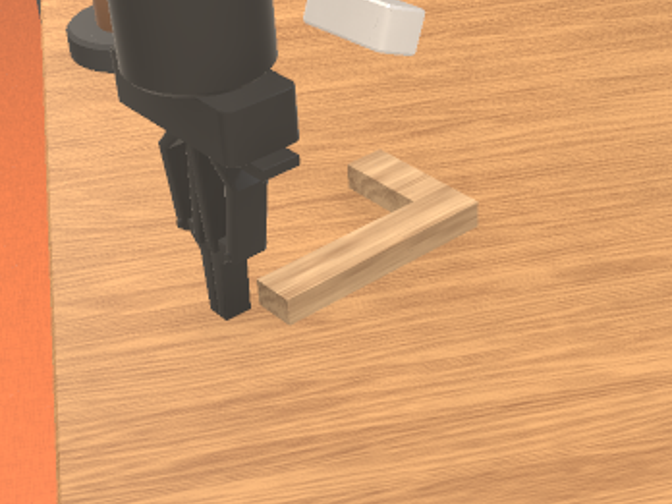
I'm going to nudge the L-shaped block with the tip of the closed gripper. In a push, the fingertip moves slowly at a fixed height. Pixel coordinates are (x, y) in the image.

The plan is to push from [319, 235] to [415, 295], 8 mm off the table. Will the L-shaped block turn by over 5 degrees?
Yes.

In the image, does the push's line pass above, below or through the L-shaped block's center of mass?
Below it
